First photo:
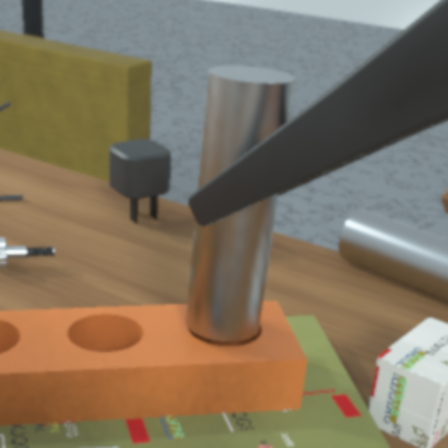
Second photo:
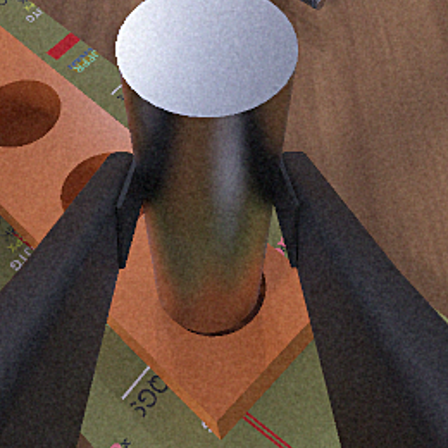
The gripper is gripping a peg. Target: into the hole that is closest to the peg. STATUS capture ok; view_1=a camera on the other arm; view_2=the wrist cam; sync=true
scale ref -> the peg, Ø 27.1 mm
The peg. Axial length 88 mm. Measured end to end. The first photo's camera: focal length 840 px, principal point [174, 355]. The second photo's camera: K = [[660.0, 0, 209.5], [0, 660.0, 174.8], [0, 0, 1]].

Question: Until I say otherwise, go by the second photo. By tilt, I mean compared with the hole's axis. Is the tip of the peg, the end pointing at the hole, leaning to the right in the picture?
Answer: No
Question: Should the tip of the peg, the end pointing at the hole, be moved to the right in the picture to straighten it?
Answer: Yes
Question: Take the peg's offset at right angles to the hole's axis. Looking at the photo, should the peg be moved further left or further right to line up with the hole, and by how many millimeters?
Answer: Further right, 1.4 mm
